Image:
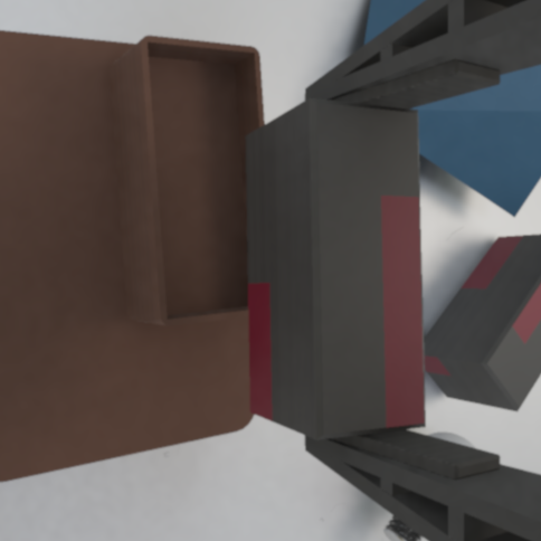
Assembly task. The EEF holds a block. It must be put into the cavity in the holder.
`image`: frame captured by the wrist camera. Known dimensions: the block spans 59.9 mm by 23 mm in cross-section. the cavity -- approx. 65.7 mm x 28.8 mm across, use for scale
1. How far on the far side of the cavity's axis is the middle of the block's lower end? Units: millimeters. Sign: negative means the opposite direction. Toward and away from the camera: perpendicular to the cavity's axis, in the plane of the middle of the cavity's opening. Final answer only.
5.2

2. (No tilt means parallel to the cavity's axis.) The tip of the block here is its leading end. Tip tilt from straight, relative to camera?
7° away from the camera.

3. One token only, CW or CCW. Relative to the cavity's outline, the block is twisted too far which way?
CW

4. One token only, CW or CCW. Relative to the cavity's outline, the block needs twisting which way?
CCW

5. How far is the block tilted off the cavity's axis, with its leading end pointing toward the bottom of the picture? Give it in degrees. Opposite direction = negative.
3

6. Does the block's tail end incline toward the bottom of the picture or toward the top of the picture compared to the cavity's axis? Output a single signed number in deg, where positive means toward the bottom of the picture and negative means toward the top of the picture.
-3
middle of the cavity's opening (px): (212, 181)
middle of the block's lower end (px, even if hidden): (294, 273)
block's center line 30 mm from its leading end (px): (362, 267)
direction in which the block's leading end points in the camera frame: [-0.41, 0.04, 0.91]
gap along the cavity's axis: 23.8 mm
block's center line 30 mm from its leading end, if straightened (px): (378, 272)
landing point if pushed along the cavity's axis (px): (244, 273)
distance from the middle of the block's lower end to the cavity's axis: 24.6 mm
